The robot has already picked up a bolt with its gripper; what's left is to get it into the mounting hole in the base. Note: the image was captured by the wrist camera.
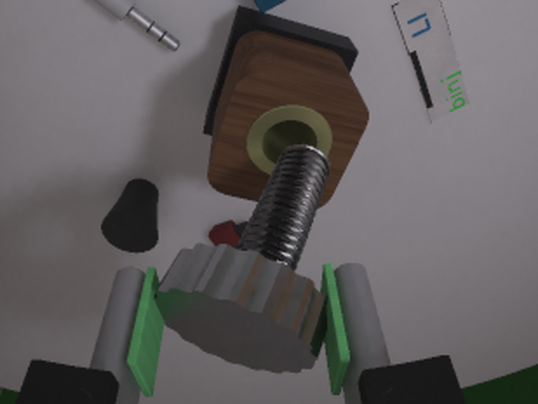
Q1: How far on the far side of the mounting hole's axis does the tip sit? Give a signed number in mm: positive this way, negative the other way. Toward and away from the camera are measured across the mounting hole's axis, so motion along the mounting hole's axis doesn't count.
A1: 6.2

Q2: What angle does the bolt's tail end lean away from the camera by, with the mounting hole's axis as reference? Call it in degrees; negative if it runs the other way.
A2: 5

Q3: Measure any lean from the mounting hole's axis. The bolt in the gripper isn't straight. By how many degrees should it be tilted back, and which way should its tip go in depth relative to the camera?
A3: 5°, tip away from the camera

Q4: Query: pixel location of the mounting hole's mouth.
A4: [289, 143]

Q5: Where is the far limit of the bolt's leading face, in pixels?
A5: [308, 179]

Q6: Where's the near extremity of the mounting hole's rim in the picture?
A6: [285, 120]

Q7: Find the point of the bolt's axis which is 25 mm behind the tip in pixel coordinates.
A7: [285, 211]

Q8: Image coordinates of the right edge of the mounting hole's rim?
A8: [317, 138]

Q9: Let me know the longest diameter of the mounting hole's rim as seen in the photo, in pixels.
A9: 56

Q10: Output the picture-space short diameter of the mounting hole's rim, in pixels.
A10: 46

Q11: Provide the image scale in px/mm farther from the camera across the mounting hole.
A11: 2.2

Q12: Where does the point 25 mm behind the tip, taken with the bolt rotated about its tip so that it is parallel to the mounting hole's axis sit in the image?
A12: [314, 206]

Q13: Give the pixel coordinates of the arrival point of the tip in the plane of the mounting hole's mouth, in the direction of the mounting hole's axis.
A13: [303, 154]

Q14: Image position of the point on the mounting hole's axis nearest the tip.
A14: [290, 151]
